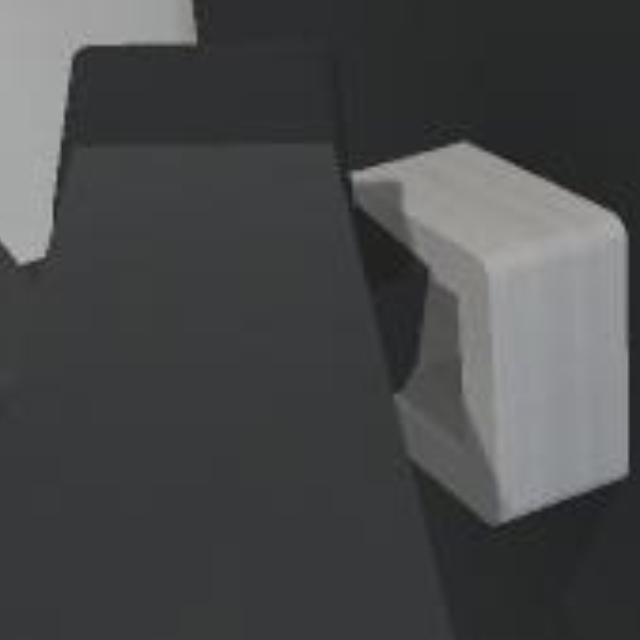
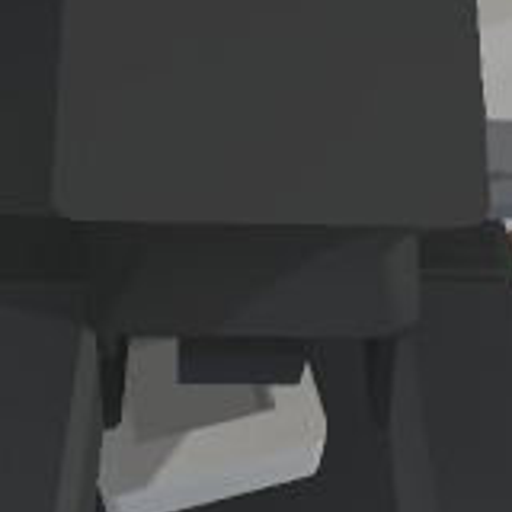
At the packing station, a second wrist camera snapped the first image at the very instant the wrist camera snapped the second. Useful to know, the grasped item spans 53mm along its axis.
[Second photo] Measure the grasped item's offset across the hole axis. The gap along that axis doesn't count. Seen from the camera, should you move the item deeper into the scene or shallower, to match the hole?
Shallower

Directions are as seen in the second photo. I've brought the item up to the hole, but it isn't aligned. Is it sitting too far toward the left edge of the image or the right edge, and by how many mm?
The right edge, 4.8 mm

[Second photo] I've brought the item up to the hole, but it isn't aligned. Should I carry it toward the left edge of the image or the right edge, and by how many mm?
The left edge, 4.8 mm

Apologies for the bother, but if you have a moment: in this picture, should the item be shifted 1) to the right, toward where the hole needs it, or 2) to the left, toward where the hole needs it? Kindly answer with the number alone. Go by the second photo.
2

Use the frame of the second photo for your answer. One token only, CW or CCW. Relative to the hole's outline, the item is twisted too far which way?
CW

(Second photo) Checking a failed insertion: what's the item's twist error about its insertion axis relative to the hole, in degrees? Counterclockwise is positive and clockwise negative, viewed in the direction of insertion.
-15.3°

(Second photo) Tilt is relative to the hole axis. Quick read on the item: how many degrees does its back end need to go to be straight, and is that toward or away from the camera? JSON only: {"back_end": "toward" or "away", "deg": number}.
{"back_end": "away", "deg": 6.0}

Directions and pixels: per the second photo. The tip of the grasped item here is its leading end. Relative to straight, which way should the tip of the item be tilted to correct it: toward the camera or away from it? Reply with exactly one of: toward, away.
toward

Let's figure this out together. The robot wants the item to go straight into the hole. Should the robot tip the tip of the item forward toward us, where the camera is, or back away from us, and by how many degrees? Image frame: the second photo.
Forward toward us, 6.0 degrees.
